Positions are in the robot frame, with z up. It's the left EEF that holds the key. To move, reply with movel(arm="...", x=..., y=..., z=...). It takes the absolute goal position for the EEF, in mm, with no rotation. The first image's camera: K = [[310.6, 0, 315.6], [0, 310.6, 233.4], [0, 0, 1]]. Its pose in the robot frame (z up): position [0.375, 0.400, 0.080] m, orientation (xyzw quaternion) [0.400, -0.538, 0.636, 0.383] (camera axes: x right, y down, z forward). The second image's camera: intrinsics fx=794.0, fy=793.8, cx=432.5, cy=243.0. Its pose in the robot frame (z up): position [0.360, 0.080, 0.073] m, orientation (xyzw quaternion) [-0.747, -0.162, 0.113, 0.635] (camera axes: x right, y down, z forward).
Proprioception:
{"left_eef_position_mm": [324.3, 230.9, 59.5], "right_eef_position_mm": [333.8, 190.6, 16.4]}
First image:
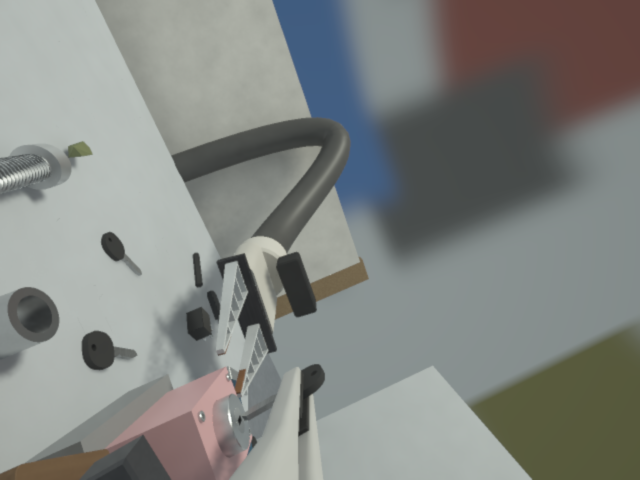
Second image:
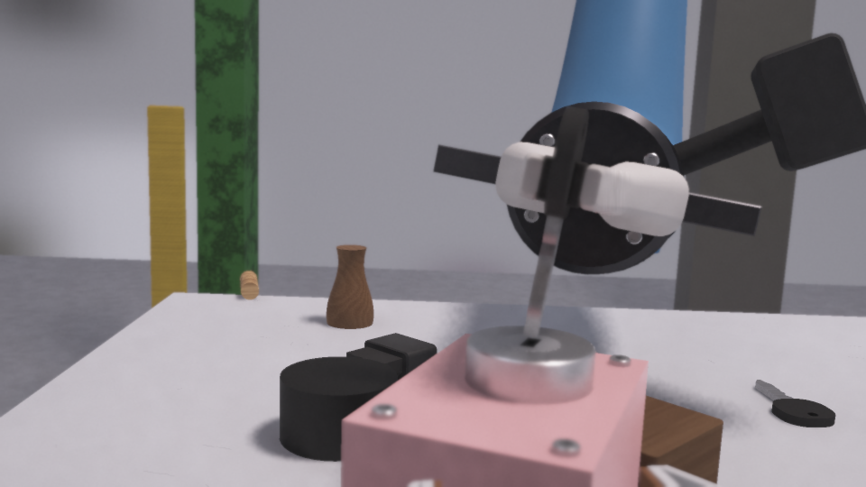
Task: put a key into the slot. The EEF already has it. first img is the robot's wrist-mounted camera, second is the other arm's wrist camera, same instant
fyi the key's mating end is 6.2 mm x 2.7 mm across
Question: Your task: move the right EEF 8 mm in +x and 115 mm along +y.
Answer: movel(arm="right", x=341.8, y=305.6, z=16.4)
